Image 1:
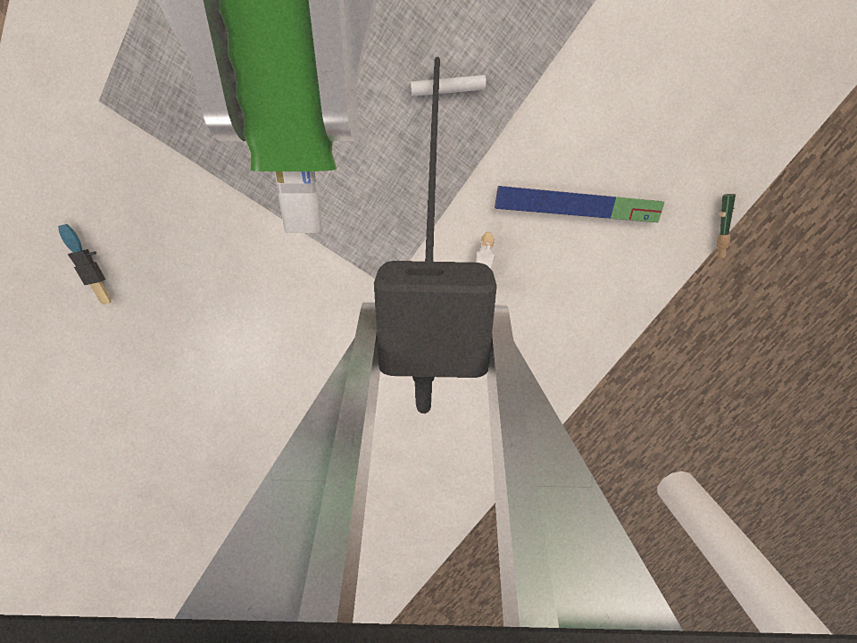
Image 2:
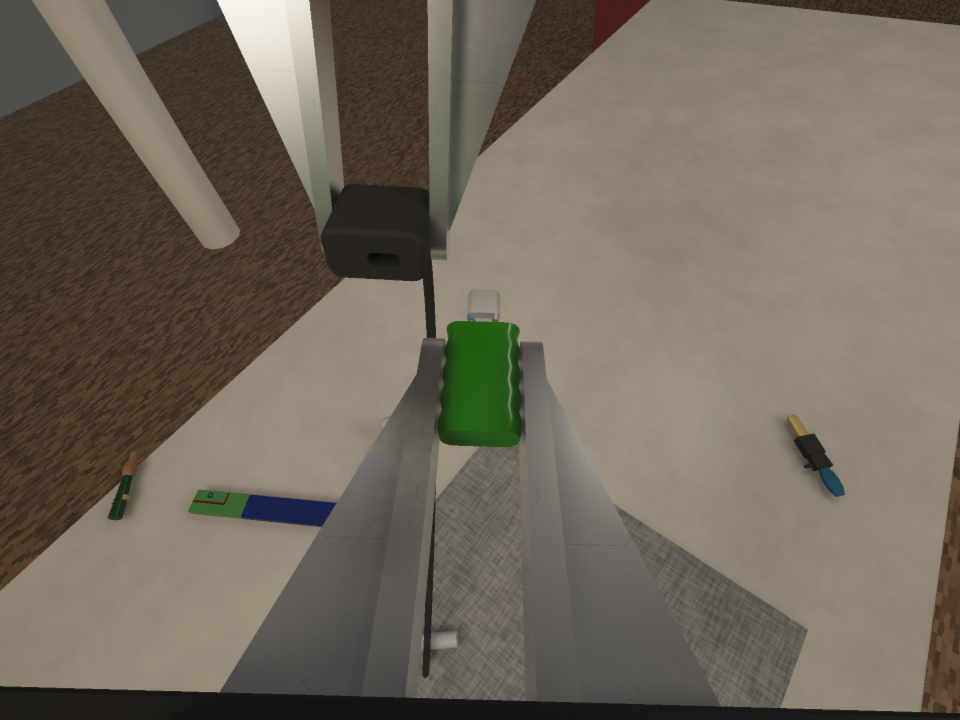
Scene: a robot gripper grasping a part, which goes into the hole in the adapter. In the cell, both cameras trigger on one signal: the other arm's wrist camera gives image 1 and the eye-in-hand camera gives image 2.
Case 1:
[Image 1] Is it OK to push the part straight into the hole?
Not yet. Tilt the part's rear end 3° towards the camera, pivoting on its tip. Shift the part 2.37 cm right and 0.75 cm towards the camera. Then slide it straight in.
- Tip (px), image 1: (303,231)
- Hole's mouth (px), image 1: (424,271)
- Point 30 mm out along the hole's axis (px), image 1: (425,105)
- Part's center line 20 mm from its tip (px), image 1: (287,120)
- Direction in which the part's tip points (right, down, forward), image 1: [0.00, 0.88, 0.47]
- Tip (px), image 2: (484,294)
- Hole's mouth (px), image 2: (383,259)
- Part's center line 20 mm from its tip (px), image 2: (482,359)
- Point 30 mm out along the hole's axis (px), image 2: (356,351)
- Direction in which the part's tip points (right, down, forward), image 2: [0.02, -0.79, 0.62]
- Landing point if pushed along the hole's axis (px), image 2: (485,275)
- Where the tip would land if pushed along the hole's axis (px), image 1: (308,263)
